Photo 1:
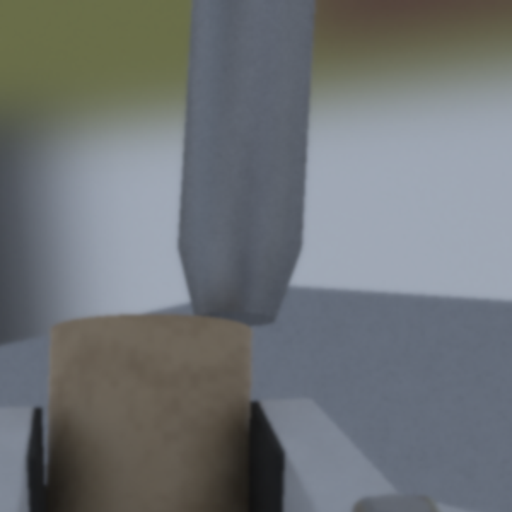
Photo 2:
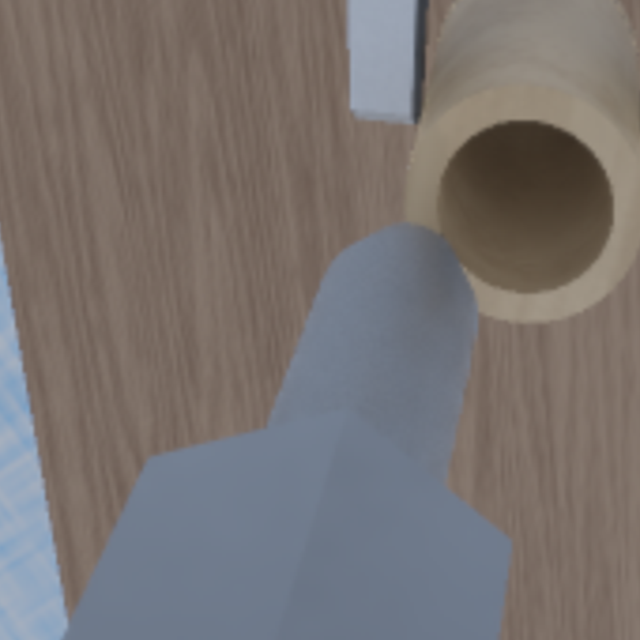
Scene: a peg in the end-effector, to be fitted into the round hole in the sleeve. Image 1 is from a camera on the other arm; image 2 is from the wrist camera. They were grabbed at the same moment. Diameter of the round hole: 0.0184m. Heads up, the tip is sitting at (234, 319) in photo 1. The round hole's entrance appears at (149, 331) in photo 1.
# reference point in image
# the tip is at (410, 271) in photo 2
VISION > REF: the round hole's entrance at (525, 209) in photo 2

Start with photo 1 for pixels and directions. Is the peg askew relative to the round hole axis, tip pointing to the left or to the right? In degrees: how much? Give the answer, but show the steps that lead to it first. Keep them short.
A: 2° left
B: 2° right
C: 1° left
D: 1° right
Tip at (234, 319)
30 mm back along its center line: (247, 99)
If it were straight, that would be at (238, 98)
The difference has a component of 8.4 px to the right
At about 7.71 px/mm, that's 8.4 / 7.71 = 1.1 mm
Its tail end leans asin(1.1 / 30) = 2° that way, so its tip points to the left
Final answer: A

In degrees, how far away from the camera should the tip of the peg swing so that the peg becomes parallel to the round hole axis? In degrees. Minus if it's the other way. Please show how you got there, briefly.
Tip at (234, 319)
30 mm back along its center line: (247, 99)
If it were straight, that would be at (238, 98)
The difference has a component of 1.3 px further from the camera
At about 2.87 px/mm, that's 1.3 / 2.87 = 0.5 mm
Its tail end leans asin(0.5 / 30) = 1° that way, so its tip points nearer to the camera
Final answer: 1

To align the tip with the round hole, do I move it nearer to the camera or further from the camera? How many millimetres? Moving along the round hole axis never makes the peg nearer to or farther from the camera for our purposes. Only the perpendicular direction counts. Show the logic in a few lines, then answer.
Photo 1: tip at (234, 319), round hole at (149, 331)
Photo 2: tip at (410, 271), round hole at (525, 209)
Let g be the gap along the axis, d the offset away from photo 1's camera, and s the offset to the right in photo 1
s ≈ 10.8 mm
In photo 1 it looks 1.6 mm out along the axis: 0.99 g - 0.16 d + 0.01 s = 1.6
In photo 2 it looks 7.3 mm out along the axis: 0.37 g + 0.92 d - 0.08 s = 7.3
Solving: g = 2.8 mm, d = 7.8 mm
Final answer: nearer, 7.8 mm
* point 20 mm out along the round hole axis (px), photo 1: (153, 176)
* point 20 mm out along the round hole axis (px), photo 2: (518, 292)
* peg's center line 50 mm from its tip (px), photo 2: (334, 531)
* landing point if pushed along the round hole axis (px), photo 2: (412, 260)
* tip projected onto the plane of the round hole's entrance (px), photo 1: (234, 340)

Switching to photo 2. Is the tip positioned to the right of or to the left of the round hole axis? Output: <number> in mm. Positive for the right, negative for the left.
-10.9

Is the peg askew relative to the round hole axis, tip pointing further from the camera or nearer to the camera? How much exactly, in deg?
nearer, 1°
